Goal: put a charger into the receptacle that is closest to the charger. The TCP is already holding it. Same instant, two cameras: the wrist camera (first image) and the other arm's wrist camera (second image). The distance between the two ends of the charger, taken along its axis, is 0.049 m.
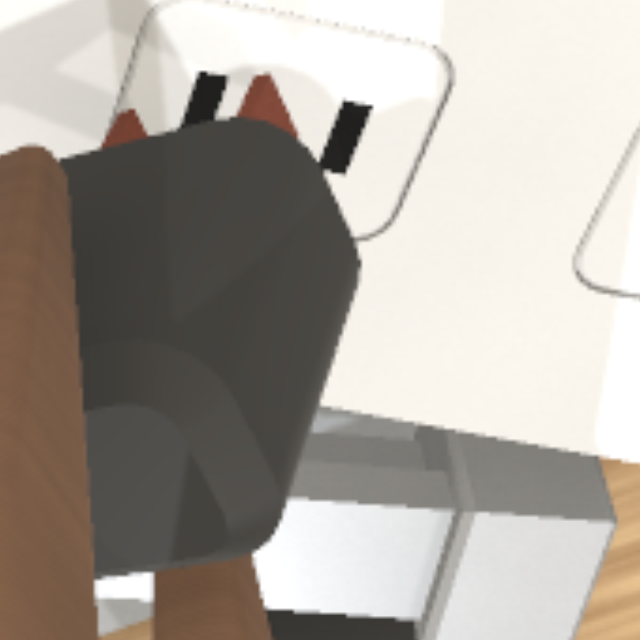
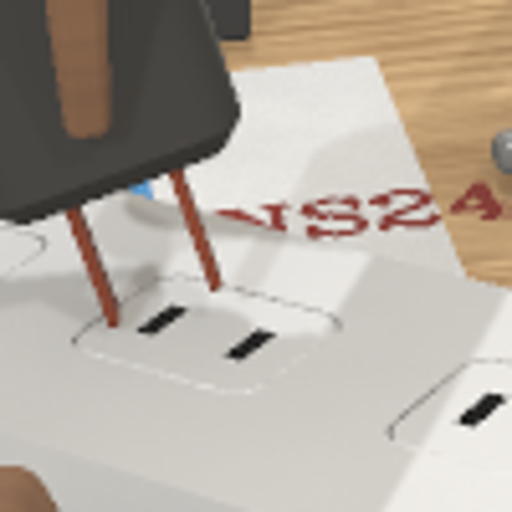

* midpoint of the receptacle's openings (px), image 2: [205, 332]
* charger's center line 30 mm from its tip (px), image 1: [109, 334]
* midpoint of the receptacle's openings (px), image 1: [273, 123]

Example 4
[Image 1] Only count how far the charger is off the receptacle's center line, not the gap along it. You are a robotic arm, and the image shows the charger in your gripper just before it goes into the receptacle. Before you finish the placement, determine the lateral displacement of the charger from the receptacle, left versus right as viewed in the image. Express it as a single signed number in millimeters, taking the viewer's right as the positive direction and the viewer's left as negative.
-5 mm

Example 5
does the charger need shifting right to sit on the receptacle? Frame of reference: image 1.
yes
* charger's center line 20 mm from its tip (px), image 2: [106, 143]

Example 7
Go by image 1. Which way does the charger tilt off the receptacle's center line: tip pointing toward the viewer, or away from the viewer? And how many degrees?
away, 5 deg

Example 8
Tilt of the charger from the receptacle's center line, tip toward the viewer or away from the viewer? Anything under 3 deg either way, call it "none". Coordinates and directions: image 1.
away
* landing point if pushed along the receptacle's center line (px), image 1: [207, 105]
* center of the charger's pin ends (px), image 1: [209, 121]
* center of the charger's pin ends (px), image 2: [165, 301]
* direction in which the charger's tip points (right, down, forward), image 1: [0.31, -0.54, 0.78]
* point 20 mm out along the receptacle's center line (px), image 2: [194, 174]

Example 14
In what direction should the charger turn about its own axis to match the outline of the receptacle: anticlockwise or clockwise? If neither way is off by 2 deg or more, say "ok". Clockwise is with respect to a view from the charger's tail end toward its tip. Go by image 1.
clockwise

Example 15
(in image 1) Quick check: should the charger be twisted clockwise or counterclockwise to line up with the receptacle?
clockwise
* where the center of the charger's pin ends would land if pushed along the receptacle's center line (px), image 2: [167, 319]

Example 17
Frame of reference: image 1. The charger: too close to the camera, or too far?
Too close

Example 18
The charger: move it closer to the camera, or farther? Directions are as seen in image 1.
Farther

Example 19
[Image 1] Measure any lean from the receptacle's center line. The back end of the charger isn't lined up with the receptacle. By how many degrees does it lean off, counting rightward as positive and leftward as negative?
-17°

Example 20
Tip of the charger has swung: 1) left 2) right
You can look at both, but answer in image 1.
2
